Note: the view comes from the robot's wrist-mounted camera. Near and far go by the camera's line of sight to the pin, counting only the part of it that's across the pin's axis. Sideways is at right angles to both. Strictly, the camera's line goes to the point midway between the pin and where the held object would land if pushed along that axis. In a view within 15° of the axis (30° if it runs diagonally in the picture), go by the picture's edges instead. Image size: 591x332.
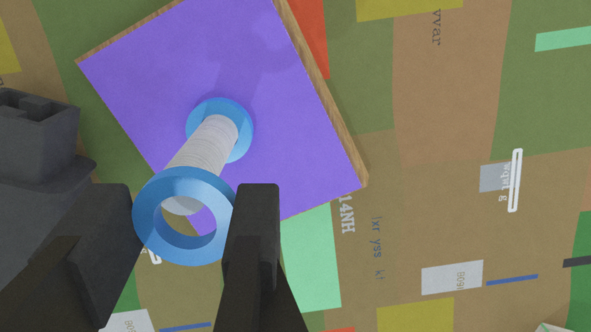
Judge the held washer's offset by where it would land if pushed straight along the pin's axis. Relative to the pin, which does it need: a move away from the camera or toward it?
away

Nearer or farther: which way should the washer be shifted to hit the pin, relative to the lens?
Farther

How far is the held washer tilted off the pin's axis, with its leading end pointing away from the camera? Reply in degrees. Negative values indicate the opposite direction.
0

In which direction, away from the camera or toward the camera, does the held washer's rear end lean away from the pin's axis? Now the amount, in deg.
0 deg

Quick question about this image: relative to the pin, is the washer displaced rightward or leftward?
It's displaced rightward.

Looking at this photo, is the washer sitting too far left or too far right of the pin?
It's sitting too far right.

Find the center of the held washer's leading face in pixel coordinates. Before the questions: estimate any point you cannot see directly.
[191, 211]

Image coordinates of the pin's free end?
[180, 192]

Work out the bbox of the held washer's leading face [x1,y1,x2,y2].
[140, 165, 241, 252]

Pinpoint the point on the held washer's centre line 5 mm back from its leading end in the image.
[185, 222]

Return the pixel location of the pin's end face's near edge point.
[191, 172]

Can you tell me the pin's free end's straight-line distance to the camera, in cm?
11.4 cm

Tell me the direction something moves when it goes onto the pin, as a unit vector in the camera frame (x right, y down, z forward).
[0.05, -0.43, 0.90]

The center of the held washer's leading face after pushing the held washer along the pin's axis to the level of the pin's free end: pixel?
[201, 192]
